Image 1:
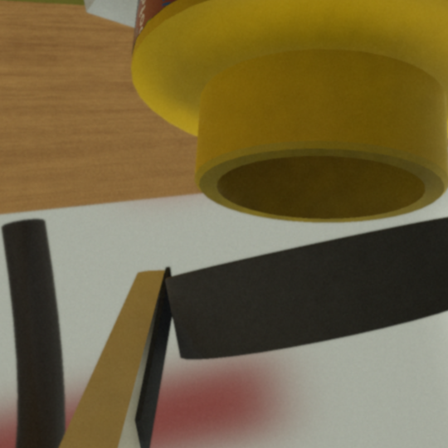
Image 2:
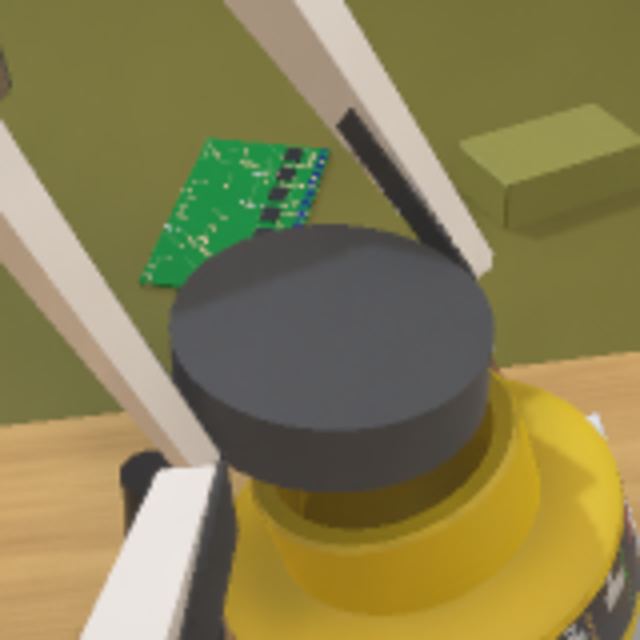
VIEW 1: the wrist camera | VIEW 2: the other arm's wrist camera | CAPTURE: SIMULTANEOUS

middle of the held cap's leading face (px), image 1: (310, 248)
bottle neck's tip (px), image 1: (319, 191)
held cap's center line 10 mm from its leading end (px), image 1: (321, 299)
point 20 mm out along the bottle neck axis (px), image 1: (317, 287)
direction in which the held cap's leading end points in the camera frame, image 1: [-0.21, -0.97, 0.12]
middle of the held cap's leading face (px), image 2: (330, 381)
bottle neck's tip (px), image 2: (381, 441)
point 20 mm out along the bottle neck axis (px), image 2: (350, 363)
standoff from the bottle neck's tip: 13.6 mm
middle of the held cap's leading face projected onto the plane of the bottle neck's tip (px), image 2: (352, 433)
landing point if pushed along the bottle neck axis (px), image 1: (311, 181)
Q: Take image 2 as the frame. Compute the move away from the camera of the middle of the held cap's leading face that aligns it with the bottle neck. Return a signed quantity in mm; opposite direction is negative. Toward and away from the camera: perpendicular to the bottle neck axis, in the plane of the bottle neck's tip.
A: -5.0
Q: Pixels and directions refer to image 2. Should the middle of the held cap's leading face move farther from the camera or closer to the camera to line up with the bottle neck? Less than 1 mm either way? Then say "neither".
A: closer
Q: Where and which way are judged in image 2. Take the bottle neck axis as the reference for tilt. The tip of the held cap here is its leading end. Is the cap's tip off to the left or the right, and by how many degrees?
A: The left, 17.5°
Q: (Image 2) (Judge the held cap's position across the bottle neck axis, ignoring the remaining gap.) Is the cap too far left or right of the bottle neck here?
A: left
